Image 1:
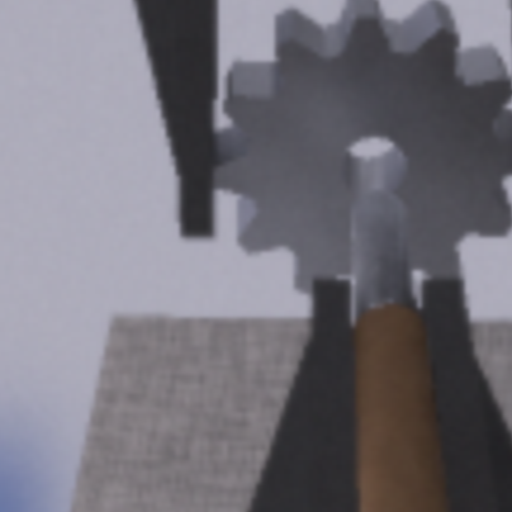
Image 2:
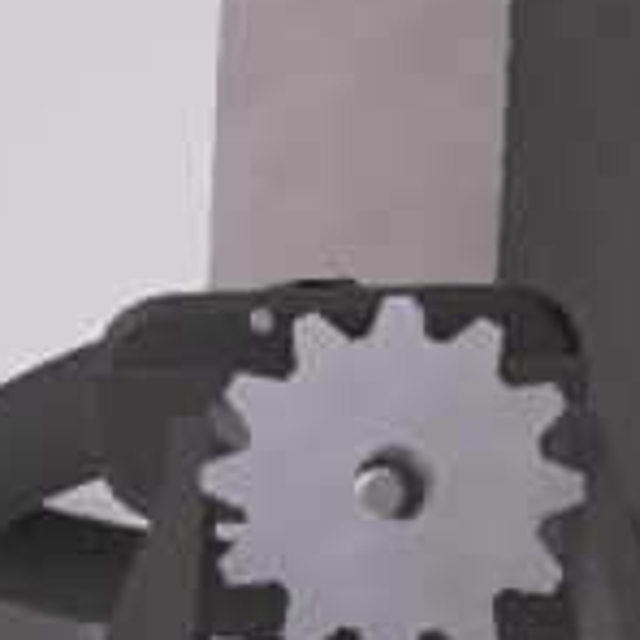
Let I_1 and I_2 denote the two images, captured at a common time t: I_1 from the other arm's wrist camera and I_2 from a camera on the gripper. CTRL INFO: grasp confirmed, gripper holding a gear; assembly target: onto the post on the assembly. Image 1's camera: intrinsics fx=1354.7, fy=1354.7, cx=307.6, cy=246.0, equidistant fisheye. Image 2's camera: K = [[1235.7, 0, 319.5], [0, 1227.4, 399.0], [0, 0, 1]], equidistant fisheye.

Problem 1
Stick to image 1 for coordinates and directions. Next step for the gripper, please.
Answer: It's lined up and straight, so push it straight on.
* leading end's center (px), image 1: (373, 168)
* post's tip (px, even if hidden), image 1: (377, 211)
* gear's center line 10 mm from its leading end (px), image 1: (369, 137)
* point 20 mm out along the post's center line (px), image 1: (371, 141)
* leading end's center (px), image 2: (388, 490)
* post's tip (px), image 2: (381, 494)
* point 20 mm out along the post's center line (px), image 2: (393, 488)
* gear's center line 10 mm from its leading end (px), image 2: (393, 485)
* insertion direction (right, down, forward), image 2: [-0.02, 0.11, 0.99]
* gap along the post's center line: 0.0118 m
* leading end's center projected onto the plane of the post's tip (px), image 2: (381, 494)
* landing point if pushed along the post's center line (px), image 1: (377, 211)
